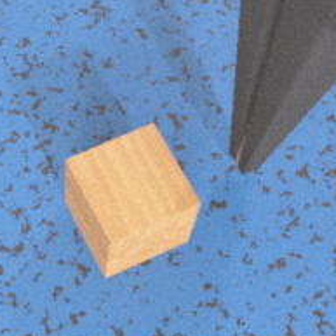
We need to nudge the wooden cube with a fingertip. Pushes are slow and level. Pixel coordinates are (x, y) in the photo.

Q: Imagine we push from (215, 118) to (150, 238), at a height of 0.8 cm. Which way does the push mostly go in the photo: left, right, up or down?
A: down

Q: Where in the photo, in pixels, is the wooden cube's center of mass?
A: (128, 201)

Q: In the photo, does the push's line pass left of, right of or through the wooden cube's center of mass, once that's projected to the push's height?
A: Right of it

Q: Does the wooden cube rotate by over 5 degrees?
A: Yes
